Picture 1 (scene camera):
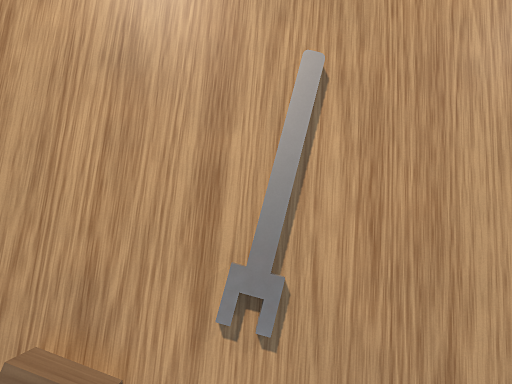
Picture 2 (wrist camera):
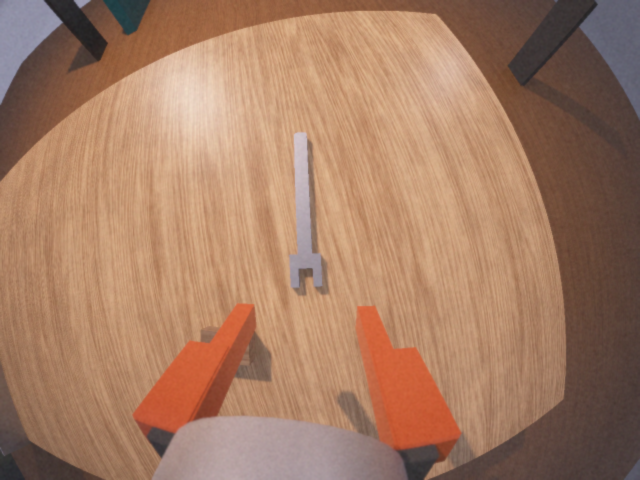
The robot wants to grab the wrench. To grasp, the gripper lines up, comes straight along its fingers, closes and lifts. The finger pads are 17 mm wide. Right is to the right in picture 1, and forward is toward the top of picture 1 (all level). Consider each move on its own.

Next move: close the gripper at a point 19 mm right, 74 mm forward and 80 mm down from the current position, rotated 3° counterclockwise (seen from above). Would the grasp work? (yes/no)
yes

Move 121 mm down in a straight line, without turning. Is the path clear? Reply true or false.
false
